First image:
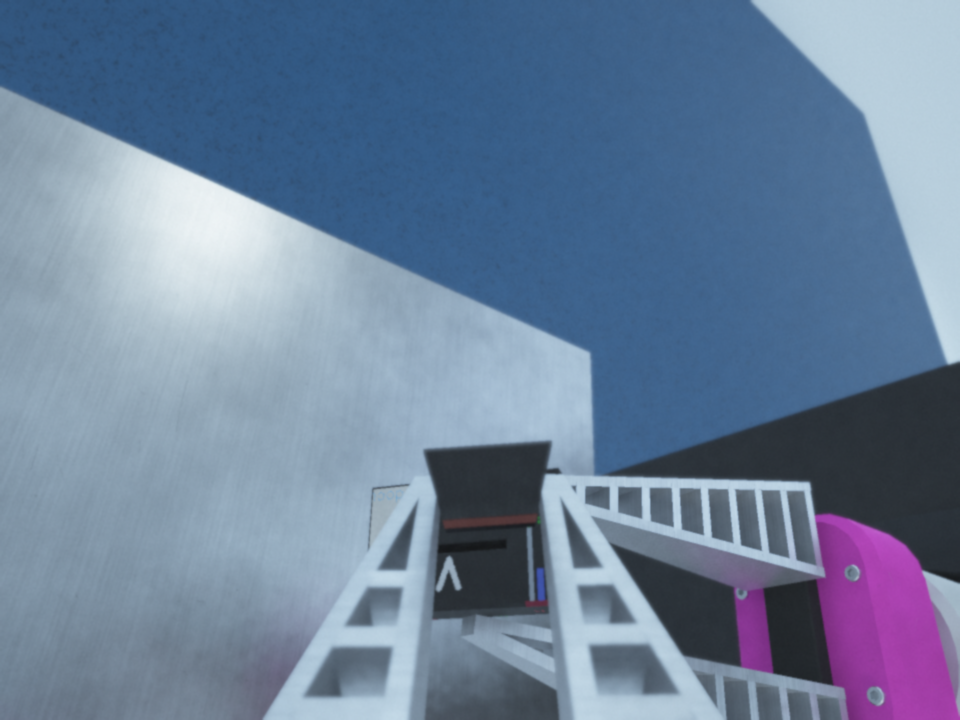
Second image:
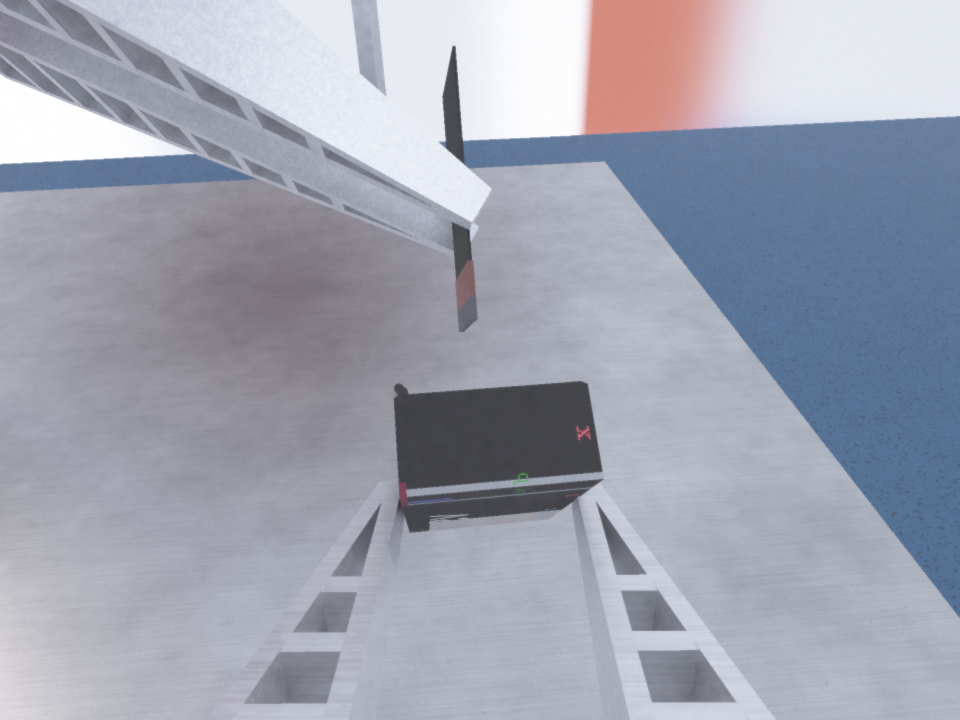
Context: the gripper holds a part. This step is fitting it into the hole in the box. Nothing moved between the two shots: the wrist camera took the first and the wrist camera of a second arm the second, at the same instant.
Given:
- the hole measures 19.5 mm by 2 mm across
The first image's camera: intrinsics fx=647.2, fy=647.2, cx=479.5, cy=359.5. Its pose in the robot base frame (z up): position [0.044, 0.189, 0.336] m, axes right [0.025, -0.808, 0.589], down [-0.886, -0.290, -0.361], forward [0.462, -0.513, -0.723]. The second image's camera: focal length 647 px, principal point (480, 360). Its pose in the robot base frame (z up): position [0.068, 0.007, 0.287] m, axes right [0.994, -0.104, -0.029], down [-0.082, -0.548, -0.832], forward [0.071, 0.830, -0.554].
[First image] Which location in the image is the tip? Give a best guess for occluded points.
(490, 527)
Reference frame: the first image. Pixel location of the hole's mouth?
(465, 546)
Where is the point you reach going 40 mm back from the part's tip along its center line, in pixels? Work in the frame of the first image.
(488, 464)
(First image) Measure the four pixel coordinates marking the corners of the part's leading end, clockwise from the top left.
(445, 528), (534, 522), (534, 527), (446, 533)
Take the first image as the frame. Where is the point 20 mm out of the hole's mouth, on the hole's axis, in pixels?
(433, 527)
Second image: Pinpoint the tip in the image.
(467, 326)
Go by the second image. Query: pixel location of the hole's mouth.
(472, 425)
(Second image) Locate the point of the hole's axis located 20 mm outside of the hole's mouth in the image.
(462, 328)
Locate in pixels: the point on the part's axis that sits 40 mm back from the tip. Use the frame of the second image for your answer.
(451, 113)
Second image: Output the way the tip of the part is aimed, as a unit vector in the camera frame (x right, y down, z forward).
[0.08, 0.99, -0.06]
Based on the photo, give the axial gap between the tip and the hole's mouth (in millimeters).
15.7 mm
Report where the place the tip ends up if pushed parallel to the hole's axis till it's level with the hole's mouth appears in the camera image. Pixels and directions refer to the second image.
(476, 408)
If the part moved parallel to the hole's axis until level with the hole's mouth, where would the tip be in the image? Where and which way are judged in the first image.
(510, 543)
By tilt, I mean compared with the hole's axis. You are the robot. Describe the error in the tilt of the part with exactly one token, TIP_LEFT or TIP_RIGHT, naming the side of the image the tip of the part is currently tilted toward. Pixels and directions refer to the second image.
TIP_LEFT
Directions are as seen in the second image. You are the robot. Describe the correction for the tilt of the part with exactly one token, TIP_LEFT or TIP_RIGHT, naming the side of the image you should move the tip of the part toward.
TIP_RIGHT
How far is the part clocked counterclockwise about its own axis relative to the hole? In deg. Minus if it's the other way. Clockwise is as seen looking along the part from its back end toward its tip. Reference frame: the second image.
3
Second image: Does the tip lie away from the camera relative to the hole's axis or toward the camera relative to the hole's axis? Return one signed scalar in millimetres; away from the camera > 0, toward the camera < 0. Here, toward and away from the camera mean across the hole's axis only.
-10.9
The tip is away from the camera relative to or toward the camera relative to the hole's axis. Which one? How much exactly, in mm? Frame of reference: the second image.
Toward, 10.9 mm
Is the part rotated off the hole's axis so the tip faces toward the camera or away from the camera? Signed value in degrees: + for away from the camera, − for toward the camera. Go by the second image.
17
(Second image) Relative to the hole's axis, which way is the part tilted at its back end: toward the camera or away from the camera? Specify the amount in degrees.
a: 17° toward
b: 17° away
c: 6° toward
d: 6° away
a
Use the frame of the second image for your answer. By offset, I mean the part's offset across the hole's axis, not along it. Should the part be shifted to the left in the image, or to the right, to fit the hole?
It should be shifted to the left.
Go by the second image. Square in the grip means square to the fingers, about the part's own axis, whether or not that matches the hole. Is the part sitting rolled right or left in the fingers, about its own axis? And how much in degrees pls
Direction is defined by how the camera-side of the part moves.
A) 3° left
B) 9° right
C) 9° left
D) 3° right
D
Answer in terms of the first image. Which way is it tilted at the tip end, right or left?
left
